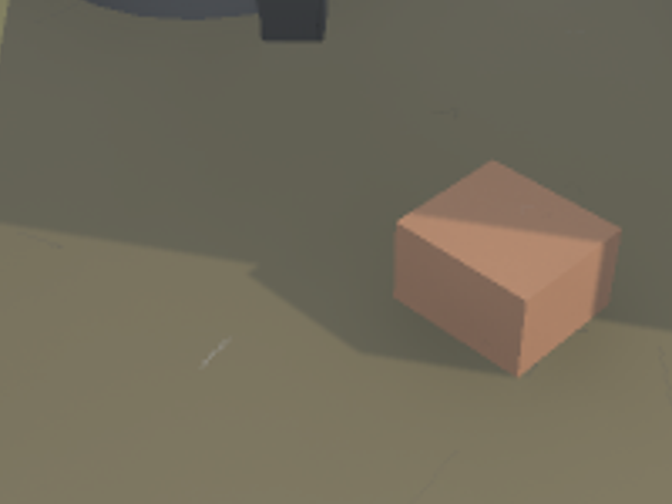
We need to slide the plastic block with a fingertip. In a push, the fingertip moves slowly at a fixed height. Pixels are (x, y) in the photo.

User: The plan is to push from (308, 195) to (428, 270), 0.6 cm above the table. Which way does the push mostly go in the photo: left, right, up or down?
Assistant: right

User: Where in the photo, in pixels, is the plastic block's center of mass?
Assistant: (504, 264)

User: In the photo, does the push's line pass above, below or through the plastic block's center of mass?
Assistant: Below it

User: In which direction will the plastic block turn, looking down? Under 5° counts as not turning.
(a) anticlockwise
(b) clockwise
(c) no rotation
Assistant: a
